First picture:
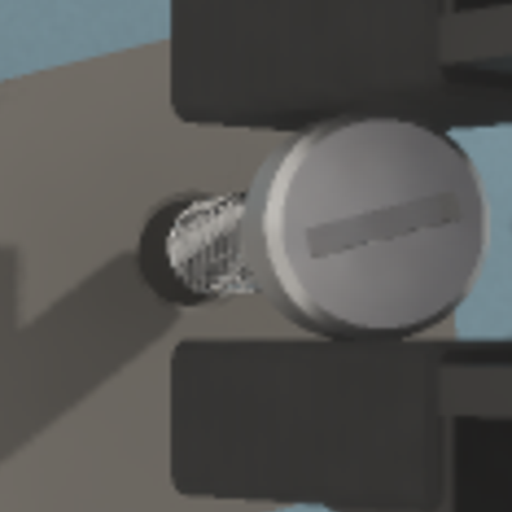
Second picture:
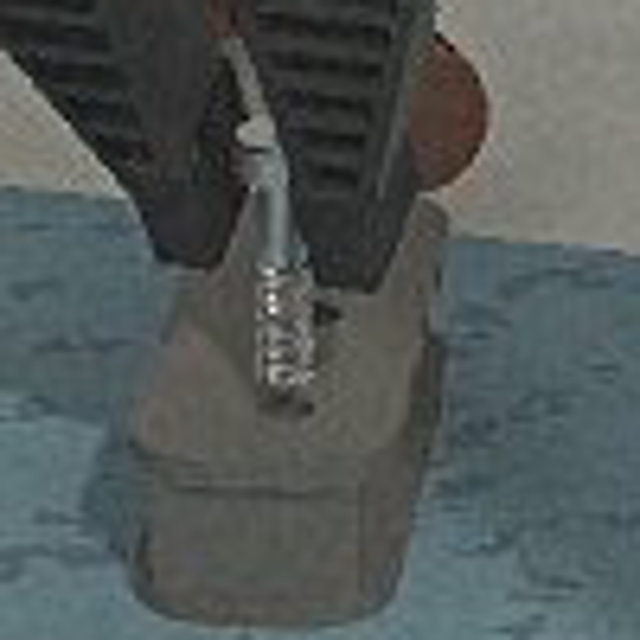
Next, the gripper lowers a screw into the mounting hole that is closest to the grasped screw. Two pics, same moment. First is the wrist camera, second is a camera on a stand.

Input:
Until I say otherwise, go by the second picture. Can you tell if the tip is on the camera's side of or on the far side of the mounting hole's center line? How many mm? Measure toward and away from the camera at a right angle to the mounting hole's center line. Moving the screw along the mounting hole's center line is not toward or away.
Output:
0.3 mm to the camera's side
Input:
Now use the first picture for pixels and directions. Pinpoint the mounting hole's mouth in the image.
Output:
(192, 252)
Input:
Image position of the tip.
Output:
(213, 248)
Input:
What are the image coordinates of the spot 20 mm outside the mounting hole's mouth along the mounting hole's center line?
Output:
(300, 236)
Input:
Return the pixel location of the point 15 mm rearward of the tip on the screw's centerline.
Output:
(293, 236)
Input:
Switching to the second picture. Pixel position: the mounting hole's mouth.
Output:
(284, 405)
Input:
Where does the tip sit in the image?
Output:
(284, 377)
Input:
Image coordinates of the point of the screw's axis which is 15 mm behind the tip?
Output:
(282, 249)
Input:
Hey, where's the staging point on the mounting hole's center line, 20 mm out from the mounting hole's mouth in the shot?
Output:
(282, 236)
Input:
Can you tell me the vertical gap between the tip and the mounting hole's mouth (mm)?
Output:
3.6
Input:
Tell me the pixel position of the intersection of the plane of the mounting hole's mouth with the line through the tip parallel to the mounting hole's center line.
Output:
(284, 406)
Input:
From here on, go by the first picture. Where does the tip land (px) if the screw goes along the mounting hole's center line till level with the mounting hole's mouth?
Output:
(196, 250)
